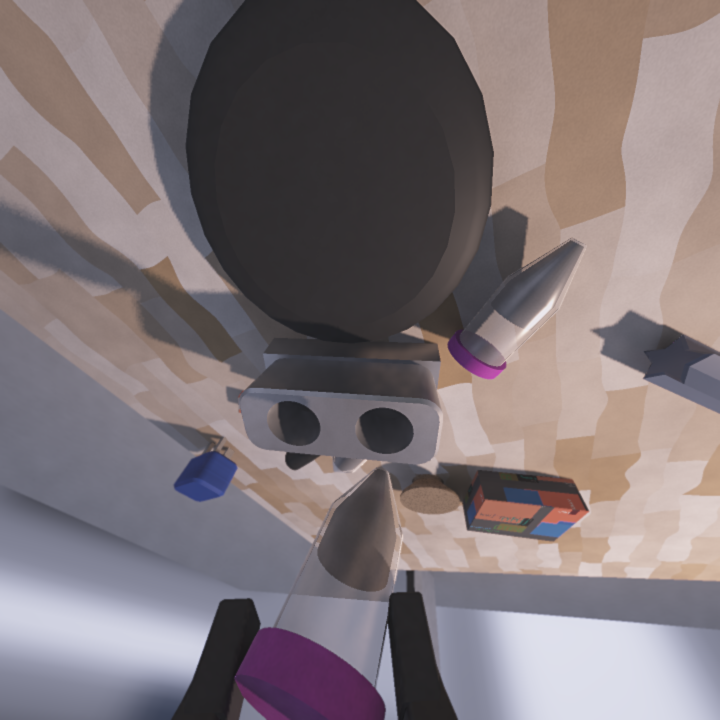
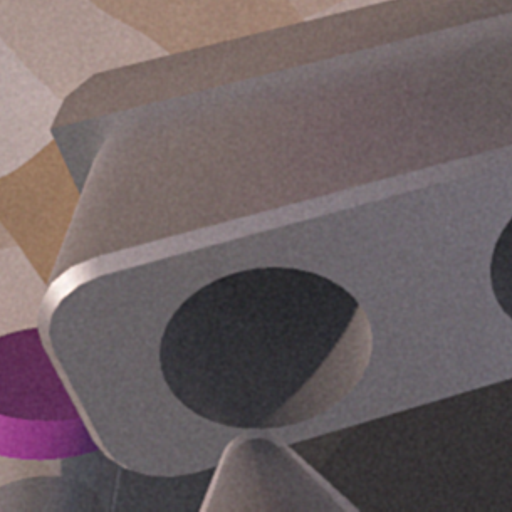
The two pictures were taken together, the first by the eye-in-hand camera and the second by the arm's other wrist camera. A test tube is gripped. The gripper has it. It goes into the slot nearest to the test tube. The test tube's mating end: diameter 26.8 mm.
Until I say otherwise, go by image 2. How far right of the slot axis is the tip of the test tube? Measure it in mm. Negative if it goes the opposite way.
-1.4
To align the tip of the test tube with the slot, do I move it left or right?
right
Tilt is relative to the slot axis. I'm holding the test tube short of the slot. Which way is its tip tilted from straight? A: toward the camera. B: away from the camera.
B
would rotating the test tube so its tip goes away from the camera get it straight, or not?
no
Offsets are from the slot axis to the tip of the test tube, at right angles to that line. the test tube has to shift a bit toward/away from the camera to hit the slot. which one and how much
away, 4.0 mm
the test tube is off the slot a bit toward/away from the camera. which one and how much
toward, 4.0 mm
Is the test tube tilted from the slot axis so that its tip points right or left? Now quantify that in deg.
left, 10°
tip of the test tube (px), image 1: (381, 472)
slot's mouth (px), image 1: (384, 431)
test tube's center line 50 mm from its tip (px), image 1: (334, 618)
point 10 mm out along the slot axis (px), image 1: (382, 446)
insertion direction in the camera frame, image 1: [0.14, -0.42, 0.90]
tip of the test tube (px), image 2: (251, 452)
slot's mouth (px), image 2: (268, 351)
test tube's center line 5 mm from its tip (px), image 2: (258, 485)
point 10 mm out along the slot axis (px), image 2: (266, 405)
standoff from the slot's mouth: 21.4 mm
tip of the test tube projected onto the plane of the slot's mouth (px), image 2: (259, 328)
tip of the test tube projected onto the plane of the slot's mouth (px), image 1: (383, 438)
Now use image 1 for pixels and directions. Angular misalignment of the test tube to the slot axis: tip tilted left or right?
right
